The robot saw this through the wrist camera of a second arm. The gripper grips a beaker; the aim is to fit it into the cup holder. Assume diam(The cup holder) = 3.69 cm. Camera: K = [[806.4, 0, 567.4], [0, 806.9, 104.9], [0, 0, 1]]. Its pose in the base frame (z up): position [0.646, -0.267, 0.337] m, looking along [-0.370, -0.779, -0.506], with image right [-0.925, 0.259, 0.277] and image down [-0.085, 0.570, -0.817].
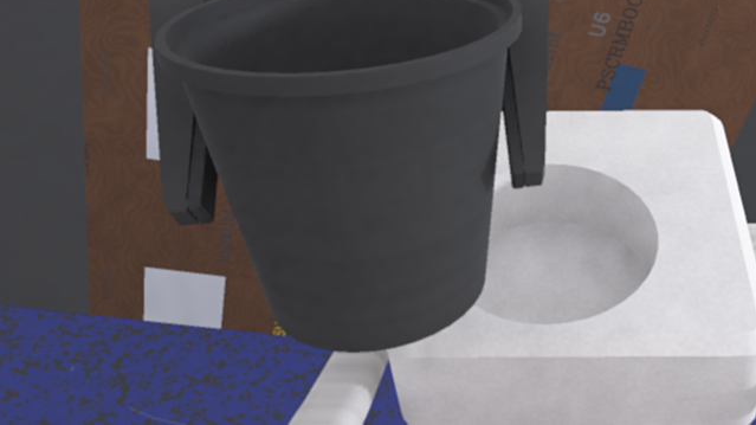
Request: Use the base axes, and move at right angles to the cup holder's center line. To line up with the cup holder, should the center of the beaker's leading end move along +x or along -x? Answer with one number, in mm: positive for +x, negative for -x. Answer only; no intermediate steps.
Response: -26
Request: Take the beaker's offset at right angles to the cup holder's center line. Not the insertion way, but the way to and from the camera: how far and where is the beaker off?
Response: 19 mm too close to the camera
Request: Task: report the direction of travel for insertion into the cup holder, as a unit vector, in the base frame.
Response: [-0.30, 0.00, -0.95]
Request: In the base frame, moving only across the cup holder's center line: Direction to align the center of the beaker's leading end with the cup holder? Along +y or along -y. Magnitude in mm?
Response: -y, 17 mm
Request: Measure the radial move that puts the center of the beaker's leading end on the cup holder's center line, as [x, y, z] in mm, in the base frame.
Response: [-25.7, -16.7, 8.1]
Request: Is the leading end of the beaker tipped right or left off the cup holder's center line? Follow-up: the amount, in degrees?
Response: Left, 2 deg
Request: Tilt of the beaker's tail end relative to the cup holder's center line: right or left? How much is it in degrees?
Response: Right, 2 deg
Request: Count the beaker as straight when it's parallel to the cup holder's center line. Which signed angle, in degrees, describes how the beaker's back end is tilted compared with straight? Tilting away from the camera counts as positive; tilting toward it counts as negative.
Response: +13°
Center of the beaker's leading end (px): [380, 282]
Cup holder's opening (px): [548, 235]
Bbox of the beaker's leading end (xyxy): [271, 227, 485, 351]
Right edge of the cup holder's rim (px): [654, 220]
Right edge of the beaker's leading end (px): [485, 270]
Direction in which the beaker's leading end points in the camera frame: [0.02, 0.92, 0.39]
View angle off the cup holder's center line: 44 deg
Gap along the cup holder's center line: 15 mm
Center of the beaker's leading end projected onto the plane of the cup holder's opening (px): [396, 351]
